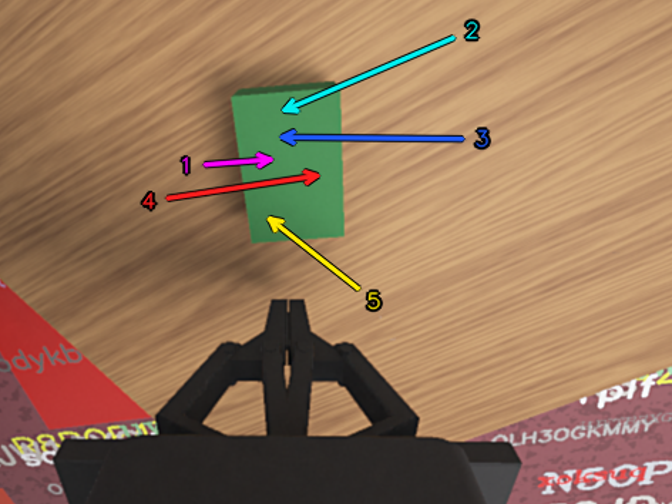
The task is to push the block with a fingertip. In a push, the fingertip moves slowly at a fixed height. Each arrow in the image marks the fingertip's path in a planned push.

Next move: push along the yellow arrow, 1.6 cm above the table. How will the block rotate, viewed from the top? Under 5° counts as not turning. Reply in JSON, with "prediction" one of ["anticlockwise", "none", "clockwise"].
{"prediction": "clockwise"}
